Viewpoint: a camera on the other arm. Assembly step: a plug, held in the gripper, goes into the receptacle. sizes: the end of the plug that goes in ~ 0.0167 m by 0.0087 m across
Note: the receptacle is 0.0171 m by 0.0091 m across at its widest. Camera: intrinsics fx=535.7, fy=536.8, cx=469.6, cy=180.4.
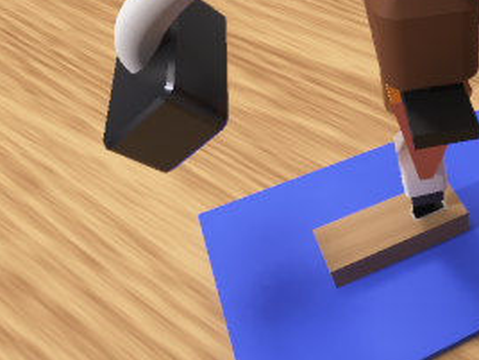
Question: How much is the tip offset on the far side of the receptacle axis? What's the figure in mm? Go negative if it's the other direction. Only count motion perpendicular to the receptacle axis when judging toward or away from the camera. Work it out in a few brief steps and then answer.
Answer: Tip at (427, 197), receptacle at (427, 207)
Gap along the axis ≈ 10.5 mm
Pushed straight in, it lands at (428, 209)
Its miss has a component of 2.0 px to the near side
Scale that way ≈ 1.48 px/mm
Offset = 2.0 / 1.48 = 1.4 mm
Answer: -1.4

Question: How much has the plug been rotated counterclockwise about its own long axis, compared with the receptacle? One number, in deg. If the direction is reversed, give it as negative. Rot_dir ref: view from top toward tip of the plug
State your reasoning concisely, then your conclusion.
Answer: Across its tip, its midline runs from (411, 200) to (442, 193)
Matched to the receptacle, that would run from (412, 203) to (441, 190)
So it's rolled about 14° clockwise
Answer: -14

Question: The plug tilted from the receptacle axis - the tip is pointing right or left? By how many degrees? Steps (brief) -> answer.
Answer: Tip at (427, 197)
10 mm back along its center line: (425, 185)
If it were straight, that would be at (426, 184)
The difference has a component of 0.7 px left
At about 1.98 px/mm, that's 0.7 / 1.98 = 0.4 mm
Its top leans asin(0.4 / 10) = 2° that way, so its tip points right
Answer: 2 degrees right
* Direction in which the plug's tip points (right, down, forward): [0.03, 0.61, 0.79]
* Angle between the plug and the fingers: 4 degrees
